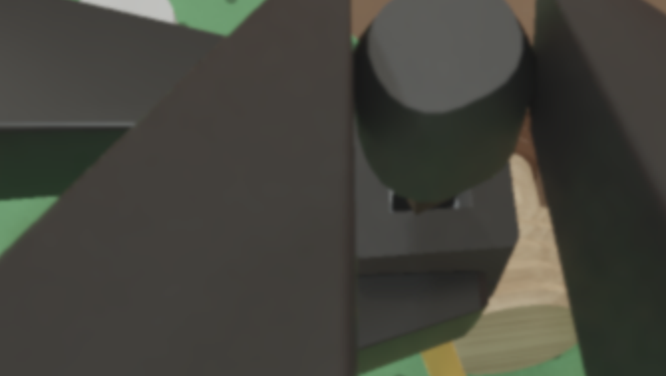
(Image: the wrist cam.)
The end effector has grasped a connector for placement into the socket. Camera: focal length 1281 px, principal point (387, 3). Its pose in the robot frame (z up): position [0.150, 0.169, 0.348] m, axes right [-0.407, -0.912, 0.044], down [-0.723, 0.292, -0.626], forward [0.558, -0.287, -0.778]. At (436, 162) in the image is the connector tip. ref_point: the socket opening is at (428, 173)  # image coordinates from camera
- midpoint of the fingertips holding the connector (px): (442, 47)
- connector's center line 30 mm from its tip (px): (443, 60)
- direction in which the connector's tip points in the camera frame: [0.02, 0.35, 0.94]
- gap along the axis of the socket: 11 mm
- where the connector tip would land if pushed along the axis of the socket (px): (429, 197)
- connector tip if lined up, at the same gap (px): (435, 136)
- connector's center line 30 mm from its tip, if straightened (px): (465, 22)

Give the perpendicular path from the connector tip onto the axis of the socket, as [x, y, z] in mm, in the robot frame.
[2.2, -1.0, 0.5]

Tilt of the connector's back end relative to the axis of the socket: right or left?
left

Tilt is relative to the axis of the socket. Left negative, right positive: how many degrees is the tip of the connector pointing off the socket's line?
2°

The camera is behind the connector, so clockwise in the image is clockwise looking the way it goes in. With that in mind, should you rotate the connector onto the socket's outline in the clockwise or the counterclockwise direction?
Rotate it in the clockwise direction.

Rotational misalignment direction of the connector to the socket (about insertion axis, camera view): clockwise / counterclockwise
counterclockwise

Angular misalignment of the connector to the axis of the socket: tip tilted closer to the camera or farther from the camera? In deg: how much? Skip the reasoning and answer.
farther, 6 degrees

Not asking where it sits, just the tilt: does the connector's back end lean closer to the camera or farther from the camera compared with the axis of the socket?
closer

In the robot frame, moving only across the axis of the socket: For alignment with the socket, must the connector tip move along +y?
no

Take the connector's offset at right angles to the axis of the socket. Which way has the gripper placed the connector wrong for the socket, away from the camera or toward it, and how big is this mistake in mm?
Toward the camera, 2 mm.

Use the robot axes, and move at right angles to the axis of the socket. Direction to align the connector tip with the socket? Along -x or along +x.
+x

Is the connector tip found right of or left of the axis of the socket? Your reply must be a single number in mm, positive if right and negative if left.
1
